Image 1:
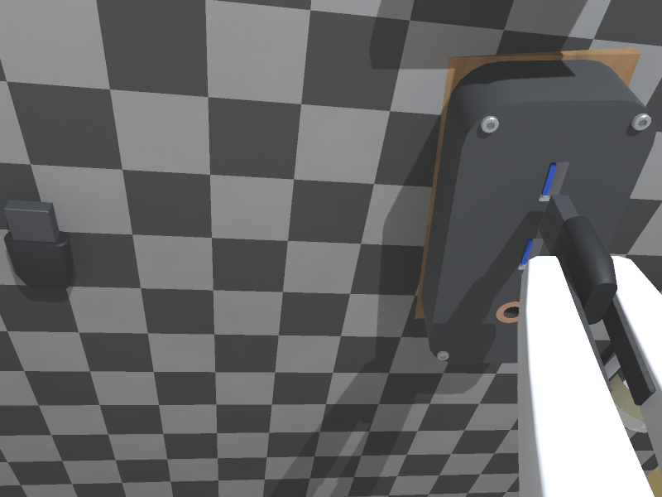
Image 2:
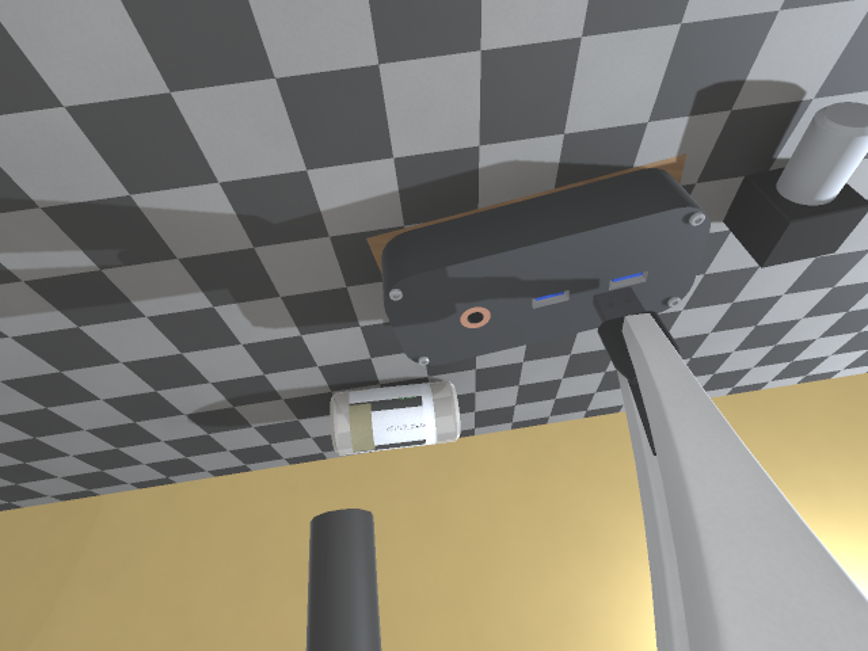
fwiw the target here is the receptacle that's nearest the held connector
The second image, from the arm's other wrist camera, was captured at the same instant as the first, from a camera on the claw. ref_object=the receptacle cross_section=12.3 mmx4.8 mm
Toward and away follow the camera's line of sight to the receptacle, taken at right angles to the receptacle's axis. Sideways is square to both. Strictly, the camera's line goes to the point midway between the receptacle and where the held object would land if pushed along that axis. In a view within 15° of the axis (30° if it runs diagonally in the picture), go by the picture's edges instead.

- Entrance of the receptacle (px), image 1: (553, 182)
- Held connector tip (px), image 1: (552, 212)
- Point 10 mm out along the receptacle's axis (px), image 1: (566, 206)
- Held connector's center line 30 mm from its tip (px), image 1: (594, 297)
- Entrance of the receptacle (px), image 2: (628, 280)
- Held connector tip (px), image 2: (611, 295)
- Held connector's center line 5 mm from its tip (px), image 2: (617, 306)
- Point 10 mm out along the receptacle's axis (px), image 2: (641, 302)
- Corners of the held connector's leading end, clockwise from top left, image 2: (593, 294), (630, 285), (629, 295), (592, 304)
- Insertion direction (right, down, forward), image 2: [-0.12, -0.74, 0.66]
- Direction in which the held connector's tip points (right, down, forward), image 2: [-0.12, -0.74, 0.66]
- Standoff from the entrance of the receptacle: 3.9 mm
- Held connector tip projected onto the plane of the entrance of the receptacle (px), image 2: (606, 286)
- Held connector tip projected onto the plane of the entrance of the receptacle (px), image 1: (548, 203)
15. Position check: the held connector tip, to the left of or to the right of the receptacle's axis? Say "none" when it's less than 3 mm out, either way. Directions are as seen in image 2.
Left
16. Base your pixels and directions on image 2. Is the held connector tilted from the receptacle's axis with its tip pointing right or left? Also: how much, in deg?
0°
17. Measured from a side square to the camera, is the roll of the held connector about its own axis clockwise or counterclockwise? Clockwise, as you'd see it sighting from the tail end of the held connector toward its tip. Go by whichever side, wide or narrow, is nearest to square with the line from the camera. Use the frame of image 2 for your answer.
Clockwise
